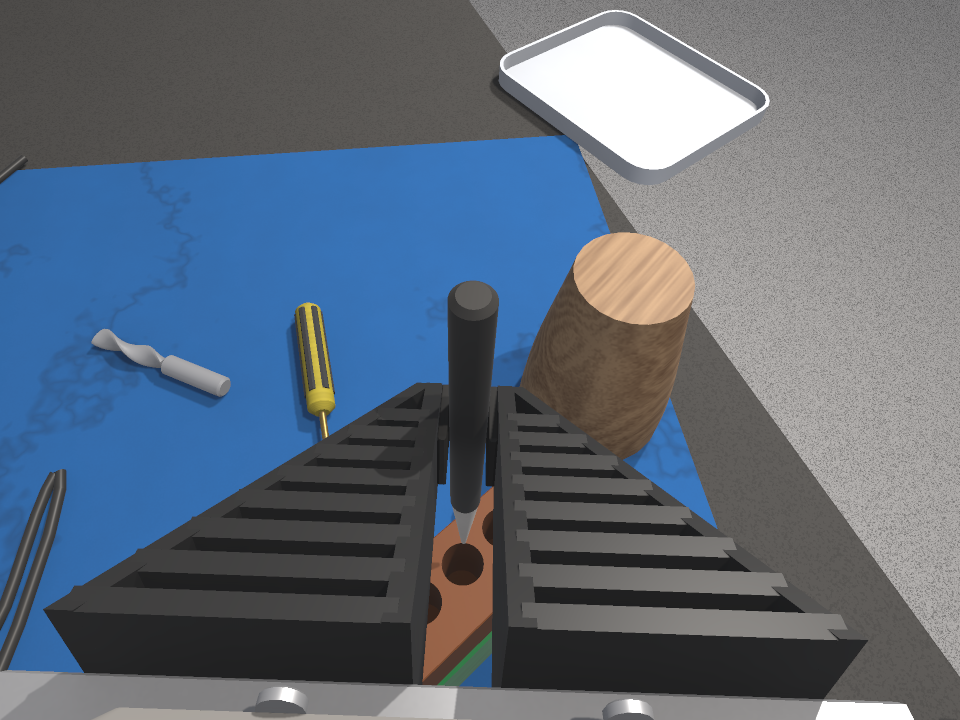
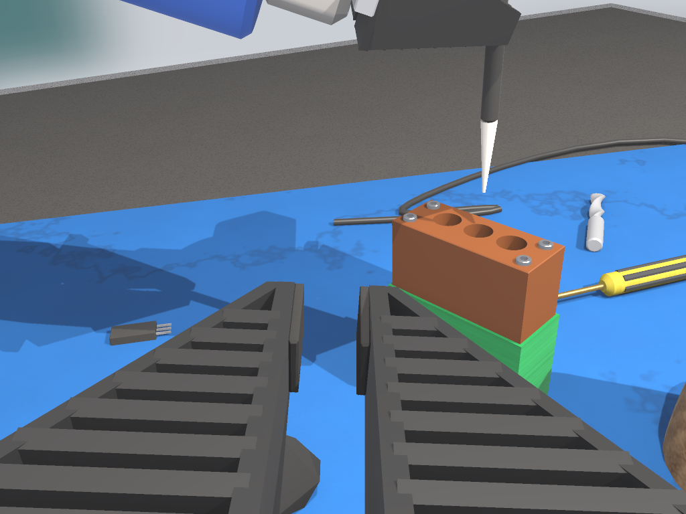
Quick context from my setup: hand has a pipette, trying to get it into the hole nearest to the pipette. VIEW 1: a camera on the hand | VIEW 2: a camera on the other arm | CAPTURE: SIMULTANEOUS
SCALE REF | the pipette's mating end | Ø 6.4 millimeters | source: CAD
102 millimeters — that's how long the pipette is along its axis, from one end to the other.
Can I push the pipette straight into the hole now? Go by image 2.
Yes. It's lined up and straight, so slide it straight in.
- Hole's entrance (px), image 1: (462, 563)
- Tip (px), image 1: (463, 541)
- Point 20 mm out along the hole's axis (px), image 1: (463, 542)
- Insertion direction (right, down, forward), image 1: [-0.04, 0.55, 0.83]
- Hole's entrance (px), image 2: (478, 230)
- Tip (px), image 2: (483, 192)
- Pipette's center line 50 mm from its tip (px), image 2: (493, 67)
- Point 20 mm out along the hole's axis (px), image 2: (481, 186)
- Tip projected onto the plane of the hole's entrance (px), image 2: (480, 230)
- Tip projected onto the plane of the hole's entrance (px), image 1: (462, 560)

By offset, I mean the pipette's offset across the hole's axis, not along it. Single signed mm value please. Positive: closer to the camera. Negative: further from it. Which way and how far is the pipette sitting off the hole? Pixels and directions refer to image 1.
-1.1
